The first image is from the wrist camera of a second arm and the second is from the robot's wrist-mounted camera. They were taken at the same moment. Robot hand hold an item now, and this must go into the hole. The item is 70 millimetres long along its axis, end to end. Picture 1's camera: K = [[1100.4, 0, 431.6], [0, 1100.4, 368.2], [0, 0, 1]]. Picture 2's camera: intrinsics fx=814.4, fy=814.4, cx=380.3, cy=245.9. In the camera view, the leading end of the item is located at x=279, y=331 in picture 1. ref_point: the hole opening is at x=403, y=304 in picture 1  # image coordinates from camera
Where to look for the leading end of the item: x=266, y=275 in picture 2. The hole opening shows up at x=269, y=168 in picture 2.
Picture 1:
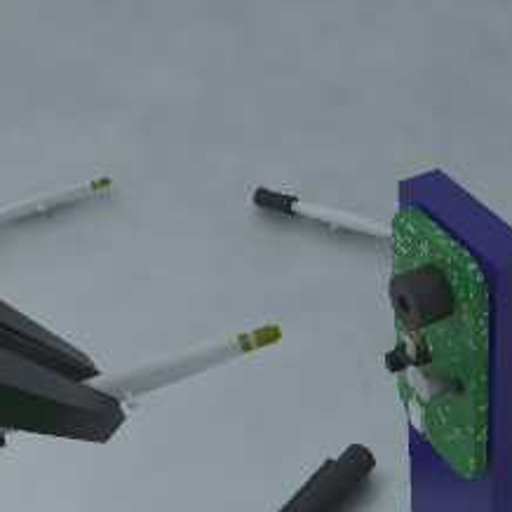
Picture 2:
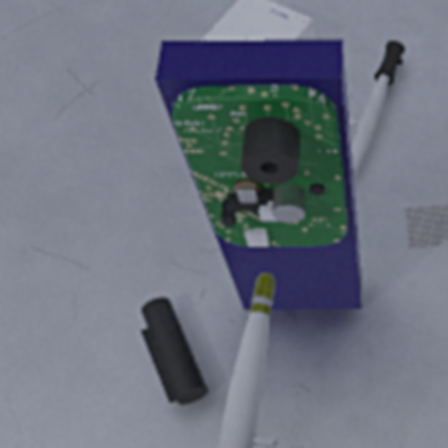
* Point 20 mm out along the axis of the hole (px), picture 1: x=319, y=336
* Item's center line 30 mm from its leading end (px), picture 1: x=128, y=382
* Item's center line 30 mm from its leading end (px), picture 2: x=238, y=433
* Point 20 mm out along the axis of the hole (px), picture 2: x=263, y=250
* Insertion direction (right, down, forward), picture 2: [0.00, -0.87, 0.49]
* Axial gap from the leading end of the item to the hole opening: 29 mm
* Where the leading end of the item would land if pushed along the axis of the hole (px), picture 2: x=276, y=148
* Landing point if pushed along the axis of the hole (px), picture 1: x=408, y=282
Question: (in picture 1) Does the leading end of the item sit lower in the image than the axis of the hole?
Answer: No
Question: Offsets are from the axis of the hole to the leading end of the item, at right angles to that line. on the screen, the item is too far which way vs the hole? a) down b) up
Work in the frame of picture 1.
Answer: b
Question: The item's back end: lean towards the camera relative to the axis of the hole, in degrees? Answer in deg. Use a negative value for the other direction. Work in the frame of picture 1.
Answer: -6
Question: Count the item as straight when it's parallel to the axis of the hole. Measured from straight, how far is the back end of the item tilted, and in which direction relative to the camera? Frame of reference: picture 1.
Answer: 6°, away from the camera
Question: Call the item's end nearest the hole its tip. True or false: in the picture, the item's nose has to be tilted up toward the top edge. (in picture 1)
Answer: True
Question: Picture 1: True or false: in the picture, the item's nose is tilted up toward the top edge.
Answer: False
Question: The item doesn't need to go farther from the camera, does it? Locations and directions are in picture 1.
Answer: Yes, it does.
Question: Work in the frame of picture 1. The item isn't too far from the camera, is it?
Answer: No, it isn't.
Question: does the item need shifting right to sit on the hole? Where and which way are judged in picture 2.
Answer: no
